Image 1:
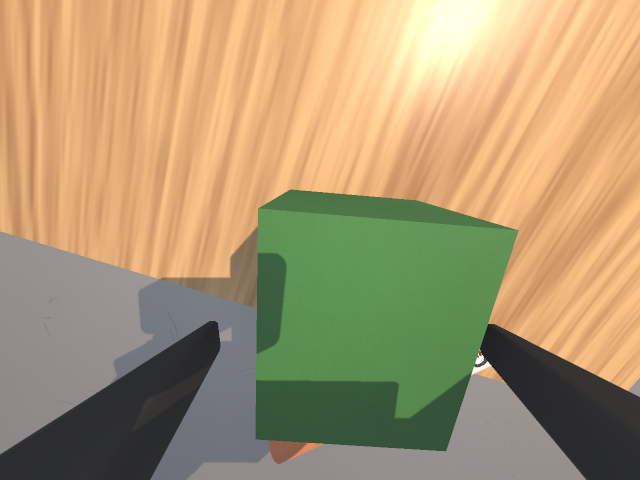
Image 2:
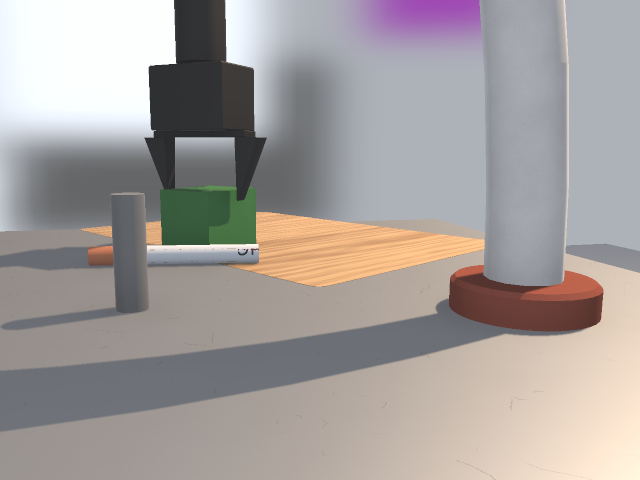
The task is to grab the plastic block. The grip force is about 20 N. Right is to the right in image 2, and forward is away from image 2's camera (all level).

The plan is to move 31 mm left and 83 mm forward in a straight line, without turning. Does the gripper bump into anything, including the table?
Yes.
